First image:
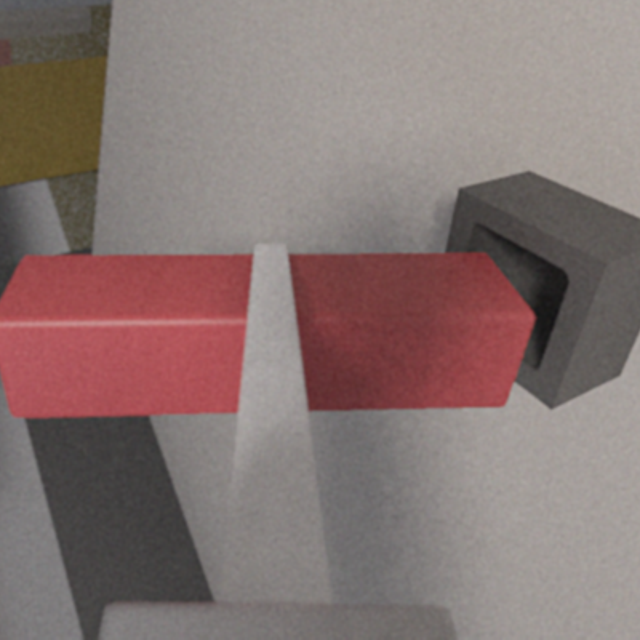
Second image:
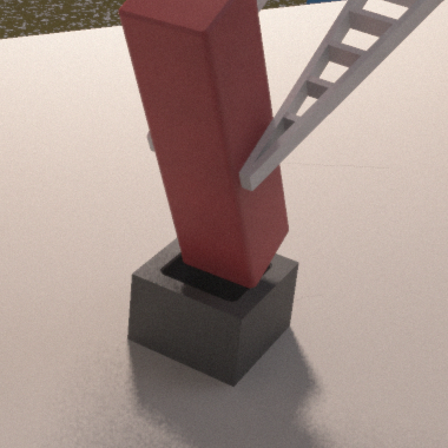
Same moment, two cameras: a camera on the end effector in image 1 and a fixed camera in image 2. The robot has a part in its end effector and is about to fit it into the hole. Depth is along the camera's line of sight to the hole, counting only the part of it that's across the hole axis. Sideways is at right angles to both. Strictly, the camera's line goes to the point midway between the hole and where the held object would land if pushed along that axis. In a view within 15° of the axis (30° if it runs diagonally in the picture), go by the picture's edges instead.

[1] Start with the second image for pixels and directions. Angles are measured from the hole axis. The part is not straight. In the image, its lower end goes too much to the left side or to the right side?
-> right
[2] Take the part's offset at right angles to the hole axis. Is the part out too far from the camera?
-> Yes
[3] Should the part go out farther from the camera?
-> No
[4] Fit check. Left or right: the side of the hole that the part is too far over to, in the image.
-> Right
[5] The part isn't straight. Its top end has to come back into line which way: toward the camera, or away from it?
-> away
